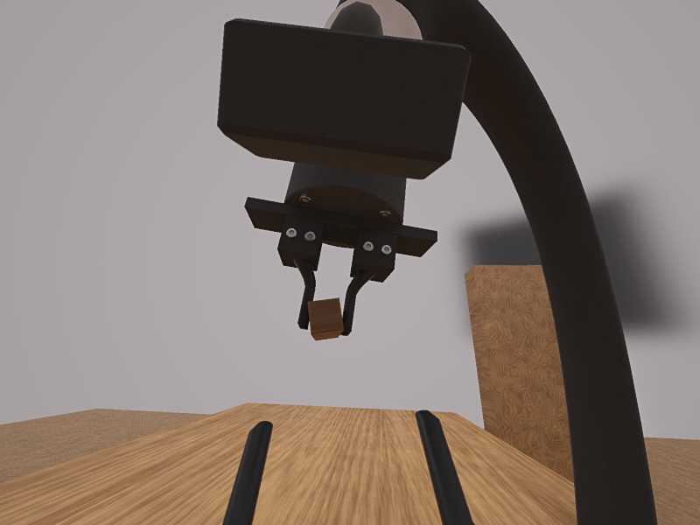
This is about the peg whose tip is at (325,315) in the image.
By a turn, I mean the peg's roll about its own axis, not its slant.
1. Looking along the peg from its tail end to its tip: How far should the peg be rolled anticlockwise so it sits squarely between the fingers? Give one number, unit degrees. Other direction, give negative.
17
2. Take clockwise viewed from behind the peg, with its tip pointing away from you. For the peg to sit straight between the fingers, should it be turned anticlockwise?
Yes
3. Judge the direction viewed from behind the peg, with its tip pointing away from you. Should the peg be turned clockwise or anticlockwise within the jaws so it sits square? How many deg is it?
17° anticlockwise
